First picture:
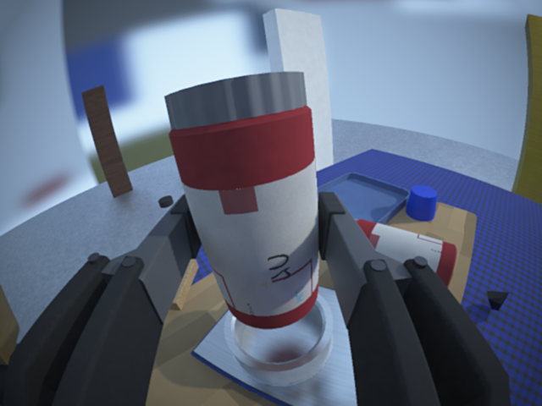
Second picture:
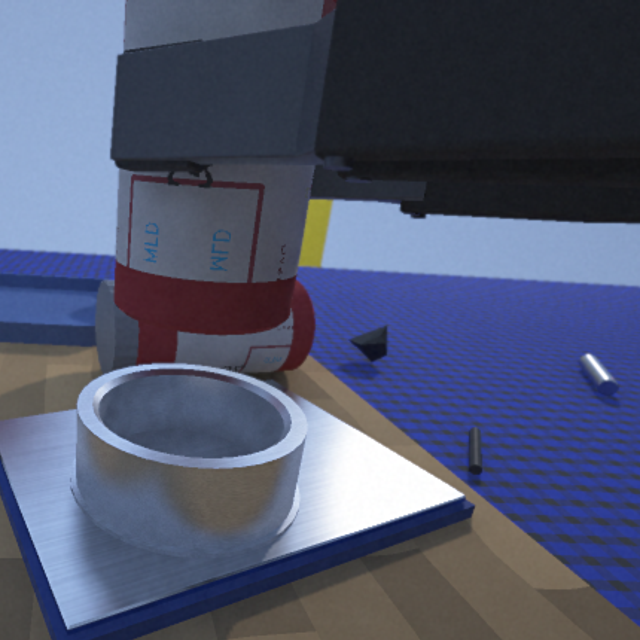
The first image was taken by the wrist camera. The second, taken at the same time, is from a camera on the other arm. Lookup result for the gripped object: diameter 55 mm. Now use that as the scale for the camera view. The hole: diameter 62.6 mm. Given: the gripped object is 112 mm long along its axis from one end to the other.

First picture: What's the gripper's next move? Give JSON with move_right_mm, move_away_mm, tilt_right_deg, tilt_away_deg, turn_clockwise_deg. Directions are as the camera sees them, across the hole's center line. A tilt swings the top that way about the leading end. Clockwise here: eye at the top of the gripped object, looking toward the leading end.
{"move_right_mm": -0.2, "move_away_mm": -0.2, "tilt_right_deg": 0, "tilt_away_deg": 0, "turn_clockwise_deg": 0}
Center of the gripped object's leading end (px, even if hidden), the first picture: [271, 291]
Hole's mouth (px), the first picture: [277, 321]
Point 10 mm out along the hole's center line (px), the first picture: [275, 313]
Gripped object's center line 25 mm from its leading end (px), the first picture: [265, 261]
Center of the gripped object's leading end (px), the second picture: [200, 309]
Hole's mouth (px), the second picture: [190, 405]
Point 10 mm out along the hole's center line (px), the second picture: [193, 378]
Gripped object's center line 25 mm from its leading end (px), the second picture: [208, 229]
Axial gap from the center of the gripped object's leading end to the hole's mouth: 33.6 mm
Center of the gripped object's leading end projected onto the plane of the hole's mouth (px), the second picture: [190, 405]
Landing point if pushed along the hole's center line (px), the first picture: [277, 321]
